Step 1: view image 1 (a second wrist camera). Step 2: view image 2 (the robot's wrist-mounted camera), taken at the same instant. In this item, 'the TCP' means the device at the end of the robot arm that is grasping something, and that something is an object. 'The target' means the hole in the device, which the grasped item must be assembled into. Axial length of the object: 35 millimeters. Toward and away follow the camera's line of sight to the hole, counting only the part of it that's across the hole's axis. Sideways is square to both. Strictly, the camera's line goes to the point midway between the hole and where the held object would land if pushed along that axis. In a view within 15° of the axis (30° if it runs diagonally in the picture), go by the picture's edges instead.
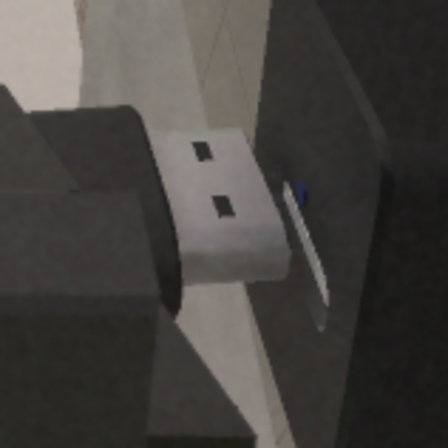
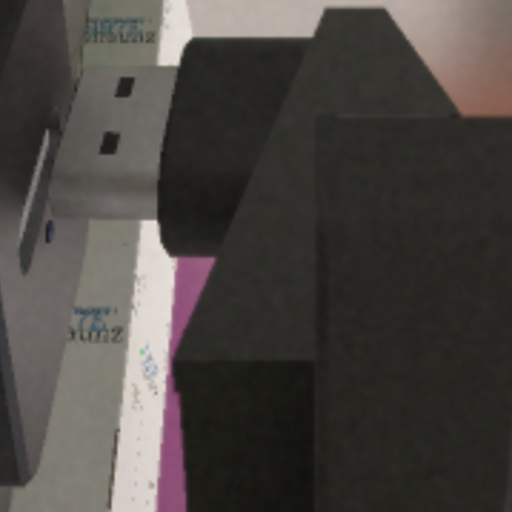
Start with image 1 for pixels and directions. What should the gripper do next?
Tilt the object's tail end 2.9° toward the top of the picture, pivoting on its tip. Shift the object 3.8 mm toward the bottom of the picture and 4.0 mm toward the viewer. Then push it straight in.

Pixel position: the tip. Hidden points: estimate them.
x=262, y=198

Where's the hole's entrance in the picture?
x=297, y=241

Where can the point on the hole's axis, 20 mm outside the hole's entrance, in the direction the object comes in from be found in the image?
x=90, y=243

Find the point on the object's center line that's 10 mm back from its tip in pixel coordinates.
x=164, y=205

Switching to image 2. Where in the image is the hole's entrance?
x=41, y=186

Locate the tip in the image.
x=70, y=137

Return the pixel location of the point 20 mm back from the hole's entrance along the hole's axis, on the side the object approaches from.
x=245, y=187

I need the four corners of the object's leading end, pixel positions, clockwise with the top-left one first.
x=86, y=54, x=92, y=99, x=53, y=230, x=45, y=181

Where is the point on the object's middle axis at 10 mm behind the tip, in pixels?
x=167, y=138

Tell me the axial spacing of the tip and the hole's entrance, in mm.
1.7

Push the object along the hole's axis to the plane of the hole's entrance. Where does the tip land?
x=53, y=137

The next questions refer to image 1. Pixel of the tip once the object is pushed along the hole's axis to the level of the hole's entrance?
x=279, y=198

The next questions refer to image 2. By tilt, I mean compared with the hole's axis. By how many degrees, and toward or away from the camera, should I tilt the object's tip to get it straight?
2.8 degrees, toward the camera.

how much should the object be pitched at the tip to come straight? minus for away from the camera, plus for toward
+2.8°
